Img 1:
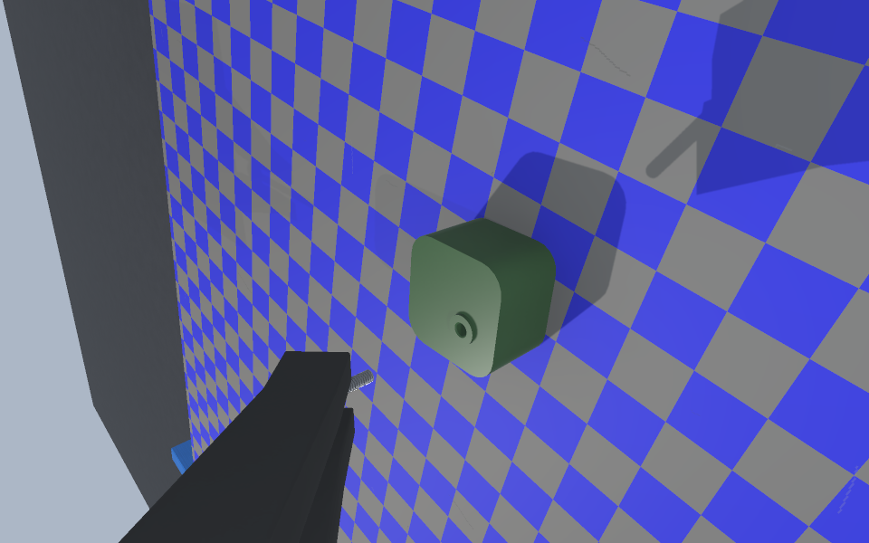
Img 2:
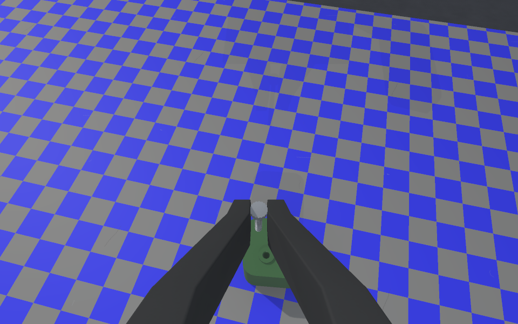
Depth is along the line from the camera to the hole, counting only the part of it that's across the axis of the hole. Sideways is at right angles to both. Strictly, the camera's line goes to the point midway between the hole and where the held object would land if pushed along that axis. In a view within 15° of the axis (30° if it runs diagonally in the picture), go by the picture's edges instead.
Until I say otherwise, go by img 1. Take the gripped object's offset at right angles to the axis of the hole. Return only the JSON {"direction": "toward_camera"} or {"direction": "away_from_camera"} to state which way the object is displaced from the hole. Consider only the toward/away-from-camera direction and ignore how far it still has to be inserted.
{"direction": "away_from_camera"}

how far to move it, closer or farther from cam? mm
closer, 7.5 mm
